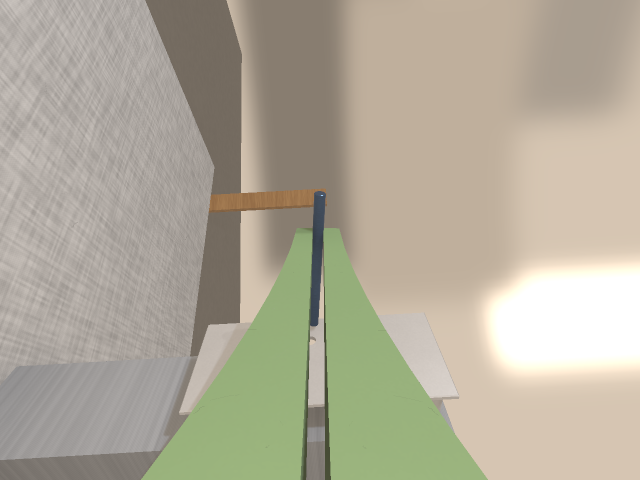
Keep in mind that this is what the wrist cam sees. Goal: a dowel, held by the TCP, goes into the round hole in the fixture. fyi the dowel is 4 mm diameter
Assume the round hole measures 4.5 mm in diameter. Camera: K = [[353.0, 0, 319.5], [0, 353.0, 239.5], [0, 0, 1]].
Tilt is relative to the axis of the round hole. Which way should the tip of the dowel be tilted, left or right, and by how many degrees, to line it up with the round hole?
Right, 5.3 degrees
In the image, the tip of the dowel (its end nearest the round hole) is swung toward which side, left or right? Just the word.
left
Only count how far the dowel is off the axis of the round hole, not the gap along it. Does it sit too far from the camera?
Yes.
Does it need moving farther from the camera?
No.
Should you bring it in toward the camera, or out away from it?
In toward the camera
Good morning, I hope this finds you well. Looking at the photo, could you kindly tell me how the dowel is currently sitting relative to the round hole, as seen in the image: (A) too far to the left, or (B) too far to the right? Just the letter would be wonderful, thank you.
B
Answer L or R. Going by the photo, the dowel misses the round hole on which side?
R
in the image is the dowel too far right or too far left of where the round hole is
too far right
